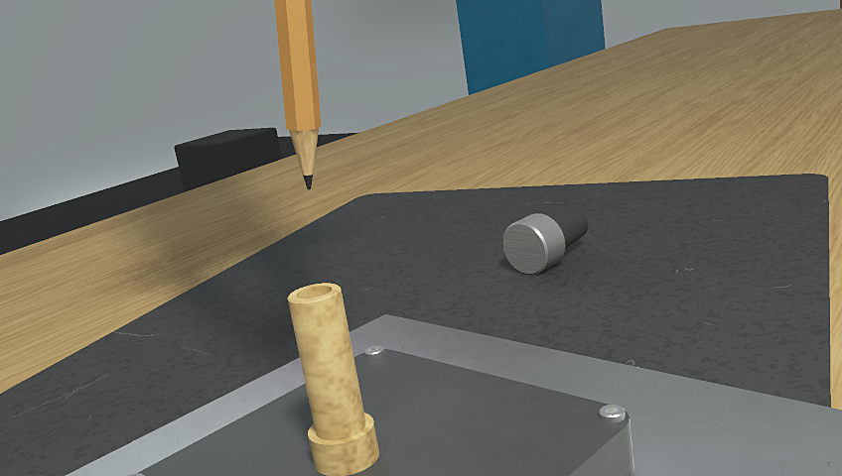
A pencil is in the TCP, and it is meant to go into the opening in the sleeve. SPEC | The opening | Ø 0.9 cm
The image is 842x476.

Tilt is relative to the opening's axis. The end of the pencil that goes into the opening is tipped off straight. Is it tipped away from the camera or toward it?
away
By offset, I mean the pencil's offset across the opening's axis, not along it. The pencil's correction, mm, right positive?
-4 mm
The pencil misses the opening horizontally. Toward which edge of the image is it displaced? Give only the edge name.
right
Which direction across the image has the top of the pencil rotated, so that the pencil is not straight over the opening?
Right
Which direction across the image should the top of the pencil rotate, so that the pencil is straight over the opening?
Left
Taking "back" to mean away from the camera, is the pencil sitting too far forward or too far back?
too far back
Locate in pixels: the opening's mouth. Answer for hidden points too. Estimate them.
[314, 292]
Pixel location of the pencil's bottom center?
[309, 189]
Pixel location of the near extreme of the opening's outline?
[314, 297]
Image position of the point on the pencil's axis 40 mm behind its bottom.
[294, 19]
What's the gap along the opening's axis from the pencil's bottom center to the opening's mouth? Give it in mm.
25 mm
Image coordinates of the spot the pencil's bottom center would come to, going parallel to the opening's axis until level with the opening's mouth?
[328, 287]
